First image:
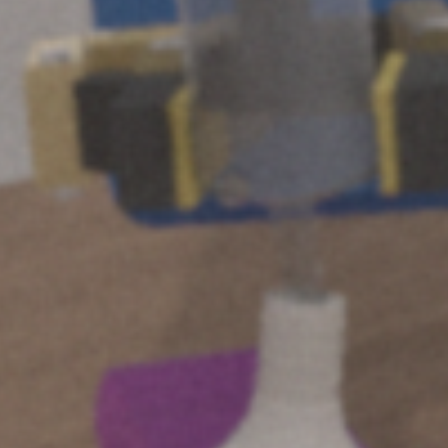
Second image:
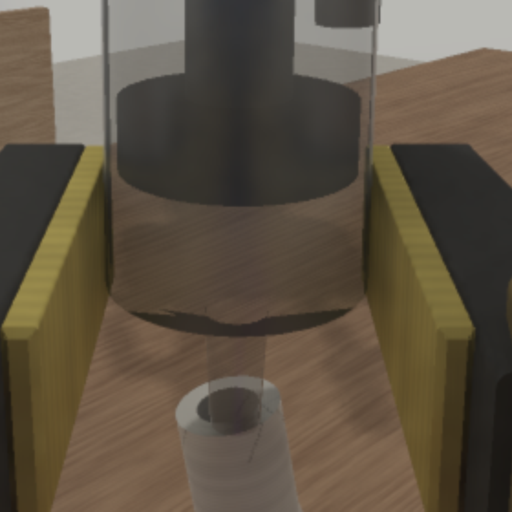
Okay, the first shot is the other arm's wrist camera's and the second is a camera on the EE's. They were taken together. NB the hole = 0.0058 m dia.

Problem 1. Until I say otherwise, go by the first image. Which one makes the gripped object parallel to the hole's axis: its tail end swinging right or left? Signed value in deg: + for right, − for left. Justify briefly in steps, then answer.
Leading end at (302, 286)
30 mm back along its center line: (276, 39)
If it were straight, that would be at (321, 38)
The difference has a component of 44.6 px left
At about 8.56 px/mm, that's 44.6 / 8.56 = 5.2 mm
Its tail end leans asin(5.2 / 30) = 10° that way, so its leading end points right
Answer: 10
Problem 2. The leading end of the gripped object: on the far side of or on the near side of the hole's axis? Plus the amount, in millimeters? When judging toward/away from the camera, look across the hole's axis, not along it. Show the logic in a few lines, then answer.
The first image: leading end at (302, 286), hole at (305, 298)
The second image: leading end at (235, 421), hole at (228, 404)
Let g be the gap along the axis, d the offset away from the first image's camera, and s the offset to the right in the first image
s ≈ -0.5 mm
In the first image it looks 1.4 mm out along the axis: 0.97 g + 0.25 d = 1.4
In the second image it looks -1.5 mm out along the axis: 0.86 g - 0.51 d + 0.02 s = -1.5
Solving: g = 0.5 mm, d = 3.7 mm
Answer: far side, 3.7 mm
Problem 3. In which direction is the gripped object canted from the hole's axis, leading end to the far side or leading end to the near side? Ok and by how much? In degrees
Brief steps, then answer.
If it were straight, the gripped object would be seen about 76° from end-on
It's seen about 75° from end-on
Its tail end leans 76 - 75 = 1° to the near side, so its leading end points to the far side
Answer: far side, 1°
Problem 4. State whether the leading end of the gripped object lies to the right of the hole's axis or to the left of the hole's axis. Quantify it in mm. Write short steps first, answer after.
Leading end at (302, 286), hole at (305, 298)
Gap along the axis ≈ 0.5 mm
Pushed straight in, it lands at (301, 290)
Its miss has a component of 4.1 px left
Scale that way ≈ 8.42 px/mm
Offset = 4.1 / 8.42 = 0.5 mm
Answer: left, 0.5 mm
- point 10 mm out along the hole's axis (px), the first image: (311, 216)
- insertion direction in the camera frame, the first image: [-0.07, 0.98, 0.21]
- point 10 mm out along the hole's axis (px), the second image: (209, 304)
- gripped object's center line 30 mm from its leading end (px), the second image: (238, 86)
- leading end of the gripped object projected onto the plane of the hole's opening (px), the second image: (236, 426)
